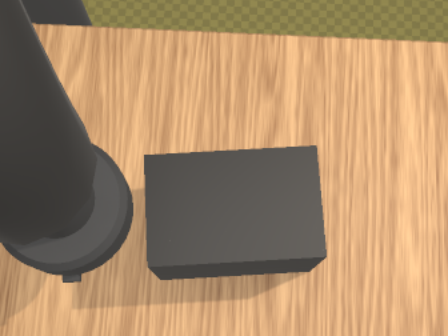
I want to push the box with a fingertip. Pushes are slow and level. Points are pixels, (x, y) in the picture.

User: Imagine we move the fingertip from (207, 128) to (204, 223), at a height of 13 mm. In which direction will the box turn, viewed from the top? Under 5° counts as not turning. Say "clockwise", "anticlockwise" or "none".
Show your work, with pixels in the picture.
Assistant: In the picture, it goes mostly down.
The center of mass is at (233, 217). Projected to the push's height, it's at (232, 225).
The push's line passes left of the center of mass.
Pushing down, left of the center of mass, turns it counterclockwise.
Answer: anticlockwise
